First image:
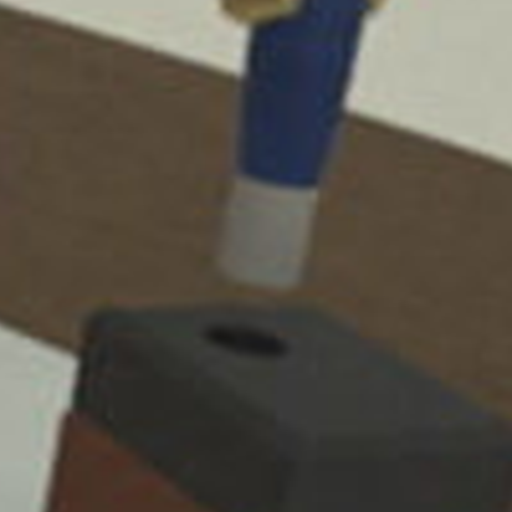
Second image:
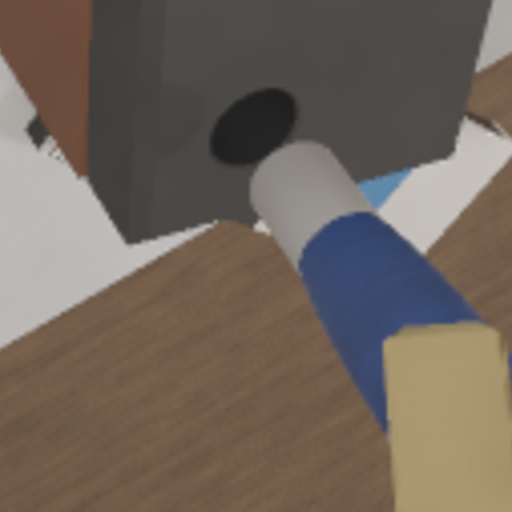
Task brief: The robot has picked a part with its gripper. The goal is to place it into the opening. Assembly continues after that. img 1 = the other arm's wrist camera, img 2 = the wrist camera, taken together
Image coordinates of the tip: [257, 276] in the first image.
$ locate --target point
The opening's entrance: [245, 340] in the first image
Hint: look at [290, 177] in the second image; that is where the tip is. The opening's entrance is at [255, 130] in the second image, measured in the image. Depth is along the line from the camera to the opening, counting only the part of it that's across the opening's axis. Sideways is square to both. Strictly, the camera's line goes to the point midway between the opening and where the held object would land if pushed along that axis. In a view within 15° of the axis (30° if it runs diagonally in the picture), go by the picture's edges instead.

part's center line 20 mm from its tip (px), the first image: [289, 117]
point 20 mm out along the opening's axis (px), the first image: [278, 184]
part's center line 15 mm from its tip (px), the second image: [356, 268]
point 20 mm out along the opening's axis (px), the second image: [346, 247]
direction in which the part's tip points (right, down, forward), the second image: [-0.38, -0.64, 0.67]
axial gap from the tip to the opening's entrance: 8.2 mm
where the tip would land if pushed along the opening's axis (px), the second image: [255, 131]
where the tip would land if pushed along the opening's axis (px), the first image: [243, 340]

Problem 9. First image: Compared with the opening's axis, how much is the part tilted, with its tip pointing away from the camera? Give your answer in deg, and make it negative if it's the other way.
-3

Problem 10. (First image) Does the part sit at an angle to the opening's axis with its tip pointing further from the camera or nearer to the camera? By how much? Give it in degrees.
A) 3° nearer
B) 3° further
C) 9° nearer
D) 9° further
A

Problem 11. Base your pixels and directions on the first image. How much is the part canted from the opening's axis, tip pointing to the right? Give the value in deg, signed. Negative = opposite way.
0

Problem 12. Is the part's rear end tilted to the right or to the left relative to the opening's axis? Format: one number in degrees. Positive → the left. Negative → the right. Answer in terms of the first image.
0
